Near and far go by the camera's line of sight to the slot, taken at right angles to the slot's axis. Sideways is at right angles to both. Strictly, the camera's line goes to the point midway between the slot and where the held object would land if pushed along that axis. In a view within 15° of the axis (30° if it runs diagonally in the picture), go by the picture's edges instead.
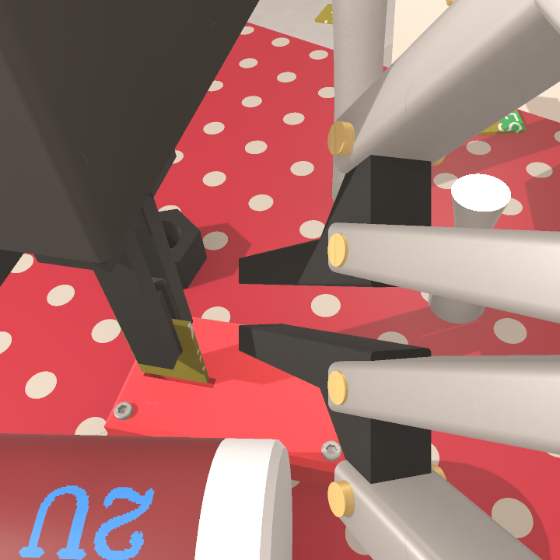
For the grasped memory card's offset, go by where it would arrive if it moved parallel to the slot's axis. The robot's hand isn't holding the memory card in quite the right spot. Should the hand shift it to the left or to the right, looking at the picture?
It should shift it to the right.

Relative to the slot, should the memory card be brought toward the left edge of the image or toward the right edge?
It should be brought toward the right edge.

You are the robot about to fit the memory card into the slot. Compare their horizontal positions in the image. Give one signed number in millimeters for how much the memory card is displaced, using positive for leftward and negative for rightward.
+1 mm
